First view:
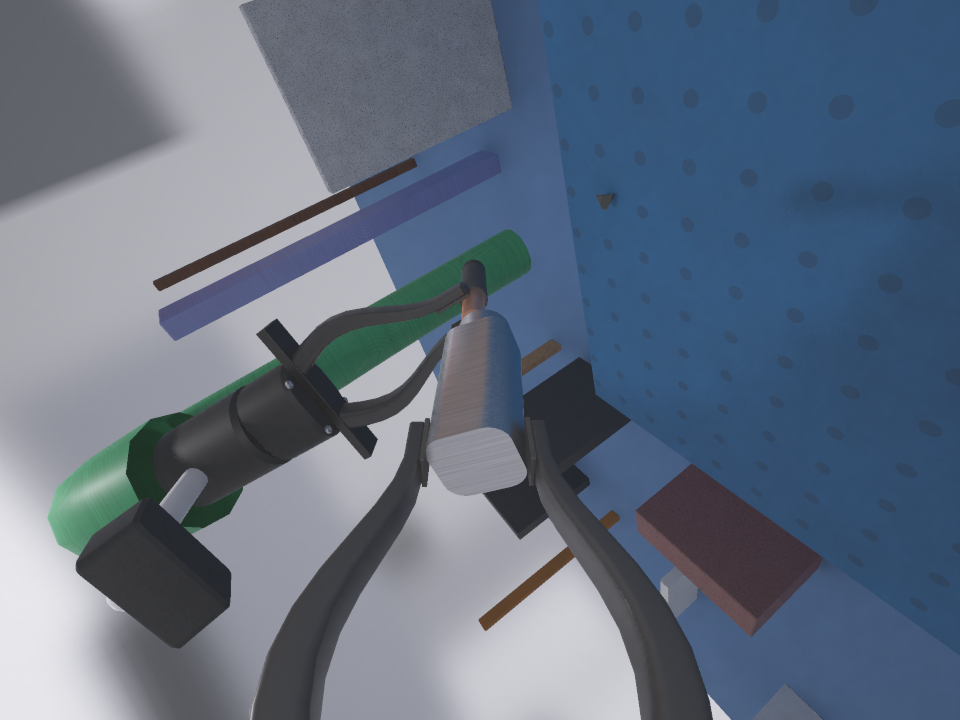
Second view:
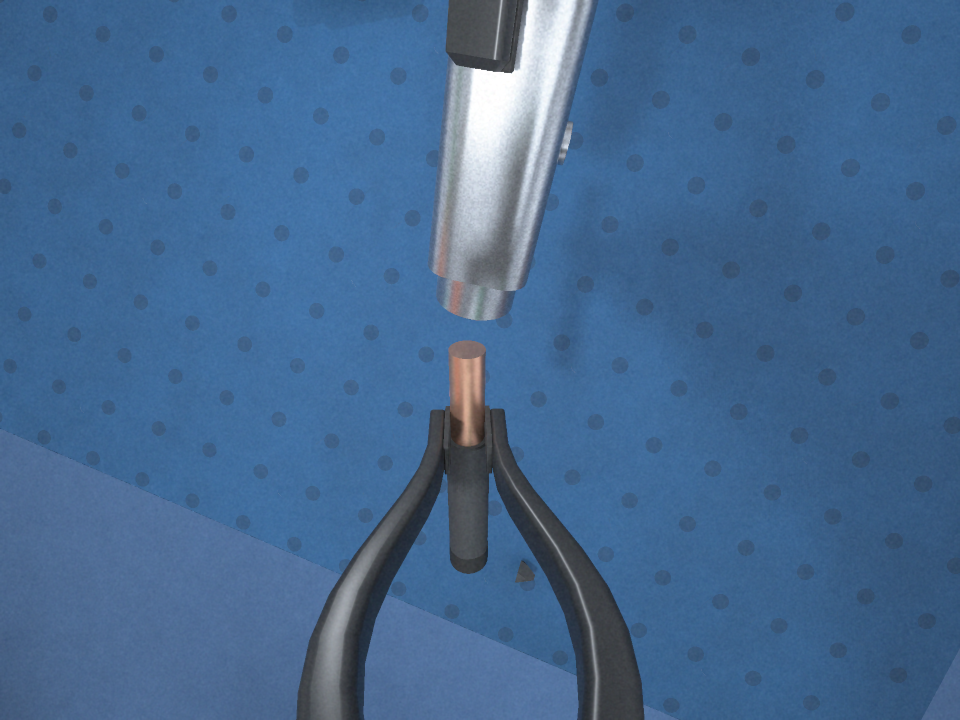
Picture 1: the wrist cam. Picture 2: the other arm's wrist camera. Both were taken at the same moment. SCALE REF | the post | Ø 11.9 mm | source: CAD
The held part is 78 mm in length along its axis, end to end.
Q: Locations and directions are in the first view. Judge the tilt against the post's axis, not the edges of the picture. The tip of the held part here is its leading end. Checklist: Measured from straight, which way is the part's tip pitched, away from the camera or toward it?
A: The tip is pitched 11.7° toward the camera.
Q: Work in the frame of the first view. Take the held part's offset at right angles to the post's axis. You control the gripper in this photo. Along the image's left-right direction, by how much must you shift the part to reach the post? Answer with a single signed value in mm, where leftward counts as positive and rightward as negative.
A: +5.0 mm
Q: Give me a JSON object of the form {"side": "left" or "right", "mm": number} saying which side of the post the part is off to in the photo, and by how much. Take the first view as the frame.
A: {"side": "right", "mm": 5.0}
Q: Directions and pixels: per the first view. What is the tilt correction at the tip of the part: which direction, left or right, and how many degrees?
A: Left, 3.3°
